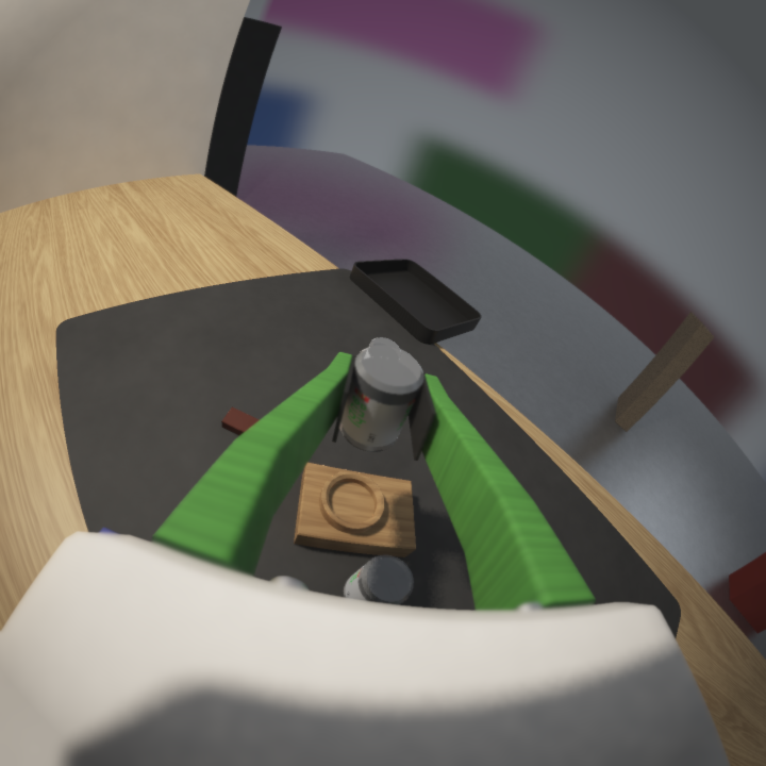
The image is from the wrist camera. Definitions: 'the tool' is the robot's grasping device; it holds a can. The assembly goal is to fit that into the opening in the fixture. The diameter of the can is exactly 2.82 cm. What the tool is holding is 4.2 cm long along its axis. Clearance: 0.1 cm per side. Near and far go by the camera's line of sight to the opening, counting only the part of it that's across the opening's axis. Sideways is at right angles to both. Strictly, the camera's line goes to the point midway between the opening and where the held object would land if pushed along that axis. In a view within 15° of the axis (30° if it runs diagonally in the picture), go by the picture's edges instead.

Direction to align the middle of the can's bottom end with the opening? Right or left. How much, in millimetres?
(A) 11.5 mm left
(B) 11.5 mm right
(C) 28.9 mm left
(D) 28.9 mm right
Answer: B

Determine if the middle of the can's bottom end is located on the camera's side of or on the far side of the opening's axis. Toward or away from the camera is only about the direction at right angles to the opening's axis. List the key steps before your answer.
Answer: Bottom at [368, 430], opening at [354, 498]
Gap along the axis ≈ 57.3 mm
Pushed straight in, it lands at [339, 485]
Its miss has a component of 3.7 px away from the camera
Scale that way ≈ 1.42 px/mm
Offset = 3.7 / 1.42 = 2.6 mm
So: Far side

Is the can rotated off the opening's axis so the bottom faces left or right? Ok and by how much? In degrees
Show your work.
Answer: Bottom at [368, 430]
30 mm back along its center line: [384, 385]
If it were straight, that would be at [390, 387]
The difference has a component of 6.4 px left
At about 2.41 px/mm, that's 6.4 / 2.41 = 2.7 mm
Its tail end leans asin(2.7 / 30) = 5° that way, so its bottom points right
So: Right, 5 deg

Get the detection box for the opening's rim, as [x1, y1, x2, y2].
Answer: [329, 476, 377, 521]

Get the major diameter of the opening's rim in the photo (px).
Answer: 50 px

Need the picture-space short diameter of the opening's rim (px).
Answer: 43 px

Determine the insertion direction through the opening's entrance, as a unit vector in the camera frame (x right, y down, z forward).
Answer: [-0.34, 0.68, 0.65]

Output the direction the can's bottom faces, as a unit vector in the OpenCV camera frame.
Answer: [-0.25, 0.71, 0.66]

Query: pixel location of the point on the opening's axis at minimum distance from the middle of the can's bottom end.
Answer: [387, 445]
